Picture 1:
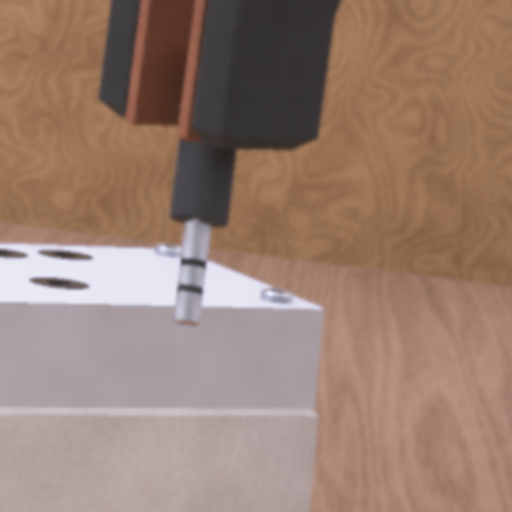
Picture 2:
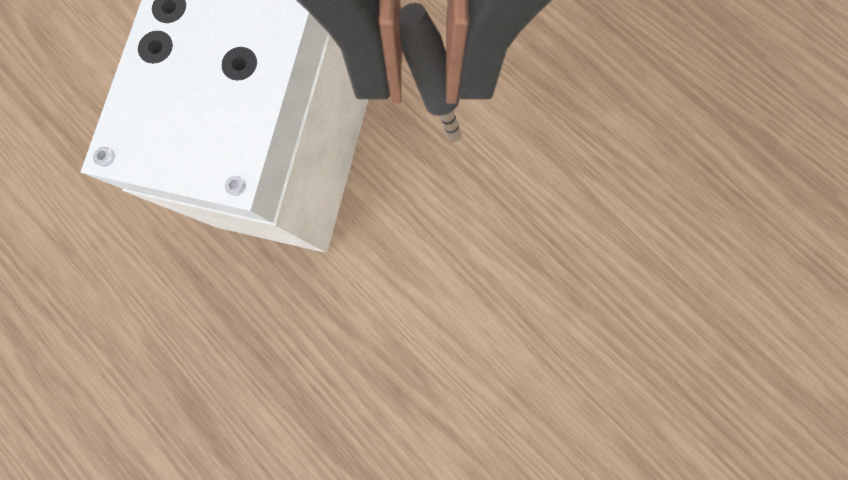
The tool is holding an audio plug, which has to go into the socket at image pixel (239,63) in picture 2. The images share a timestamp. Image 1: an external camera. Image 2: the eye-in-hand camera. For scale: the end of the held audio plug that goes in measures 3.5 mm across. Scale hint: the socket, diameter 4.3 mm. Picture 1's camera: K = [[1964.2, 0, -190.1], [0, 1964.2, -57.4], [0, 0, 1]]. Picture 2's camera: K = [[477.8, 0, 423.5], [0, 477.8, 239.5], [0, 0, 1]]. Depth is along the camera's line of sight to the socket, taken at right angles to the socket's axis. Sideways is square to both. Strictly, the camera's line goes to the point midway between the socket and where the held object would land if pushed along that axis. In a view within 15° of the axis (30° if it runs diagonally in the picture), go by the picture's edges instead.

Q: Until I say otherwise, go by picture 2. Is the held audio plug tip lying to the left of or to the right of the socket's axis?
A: right
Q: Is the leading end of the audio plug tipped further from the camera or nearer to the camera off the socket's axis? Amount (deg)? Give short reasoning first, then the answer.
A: Leading end at (455, 137)
30 mm back along its center line: (422, 47)
If it were straight, that would be at (456, 76)
The difference has a component of 45.2 px further from the camera
At about 4.98 px/mm, that's 45.2 / 4.98 = 9.1 mm
Its back end leans asin(9.1 / 30) = 18° that way, so its leading end points nearer to the camera
Final answer: 18 degrees nearer
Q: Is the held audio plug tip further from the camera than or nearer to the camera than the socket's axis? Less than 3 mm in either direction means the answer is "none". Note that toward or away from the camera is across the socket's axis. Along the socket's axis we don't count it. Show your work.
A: Picture 2: leading end at (455, 137), socket at (239, 63)
Picture 1: leading end at (185, 325), socket at (59, 283)
Let g be the gap along the axis, d the offset away from picture 2's camera, and s the offset to the right in picture 2
s ≈ 41.8 mm
In picture 2 it looks -41.4 mm out along the axis: 0.6 g + 0.78 d - 0.18 s = -41.4
In picture 1 it looks -3.7 mm out along the axis: 0.98 g + 0.16 d - 0.08 s = -3.7
Solving: g = 7.7 mm, d = -49.3 mm
Final answer: nearer
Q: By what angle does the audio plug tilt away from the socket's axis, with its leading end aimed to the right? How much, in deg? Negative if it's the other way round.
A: 5
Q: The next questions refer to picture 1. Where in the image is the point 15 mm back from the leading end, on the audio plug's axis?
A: (199, 213)
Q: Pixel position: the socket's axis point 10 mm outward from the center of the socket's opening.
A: (64, 222)
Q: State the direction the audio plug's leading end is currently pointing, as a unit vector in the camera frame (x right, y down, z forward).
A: [-0.17, 0.94, -0.28]
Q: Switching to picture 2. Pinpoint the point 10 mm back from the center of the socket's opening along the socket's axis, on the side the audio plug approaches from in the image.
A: (222, 43)
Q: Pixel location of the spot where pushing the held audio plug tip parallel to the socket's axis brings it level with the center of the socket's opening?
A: (454, 148)
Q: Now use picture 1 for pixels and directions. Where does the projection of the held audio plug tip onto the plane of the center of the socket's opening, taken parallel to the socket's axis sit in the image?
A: (180, 383)
